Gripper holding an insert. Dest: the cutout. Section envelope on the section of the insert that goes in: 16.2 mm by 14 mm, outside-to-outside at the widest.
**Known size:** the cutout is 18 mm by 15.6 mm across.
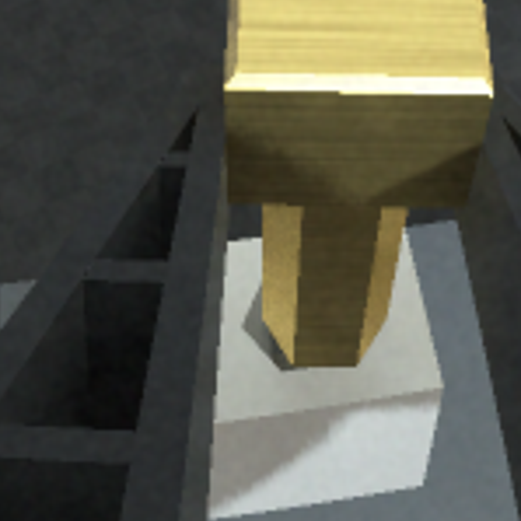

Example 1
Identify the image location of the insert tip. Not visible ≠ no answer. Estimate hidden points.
(324, 318)
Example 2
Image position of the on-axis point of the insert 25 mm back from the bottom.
(334, 215)
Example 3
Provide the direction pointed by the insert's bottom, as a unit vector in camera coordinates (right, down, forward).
[-0.03, 0.62, 0.79]
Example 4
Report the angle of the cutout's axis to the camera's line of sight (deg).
27 degrees
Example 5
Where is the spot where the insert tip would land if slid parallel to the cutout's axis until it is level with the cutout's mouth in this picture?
(324, 354)
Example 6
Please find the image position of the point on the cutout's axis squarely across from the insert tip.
(304, 279)
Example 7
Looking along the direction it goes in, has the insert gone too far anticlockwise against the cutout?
No
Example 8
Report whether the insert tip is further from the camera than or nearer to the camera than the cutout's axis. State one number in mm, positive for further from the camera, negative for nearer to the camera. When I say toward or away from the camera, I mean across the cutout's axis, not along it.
-5.9
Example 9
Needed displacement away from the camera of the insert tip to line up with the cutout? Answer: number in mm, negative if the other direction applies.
5.9
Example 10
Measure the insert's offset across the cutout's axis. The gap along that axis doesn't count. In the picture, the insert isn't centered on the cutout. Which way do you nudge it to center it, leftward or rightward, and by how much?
Leftward, 2.6 mm
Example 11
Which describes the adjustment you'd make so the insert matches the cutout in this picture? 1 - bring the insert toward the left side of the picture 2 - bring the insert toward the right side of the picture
1
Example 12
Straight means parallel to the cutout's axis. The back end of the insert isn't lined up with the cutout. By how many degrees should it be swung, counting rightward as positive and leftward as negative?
-3°
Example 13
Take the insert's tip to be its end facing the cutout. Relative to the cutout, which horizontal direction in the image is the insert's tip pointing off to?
Left
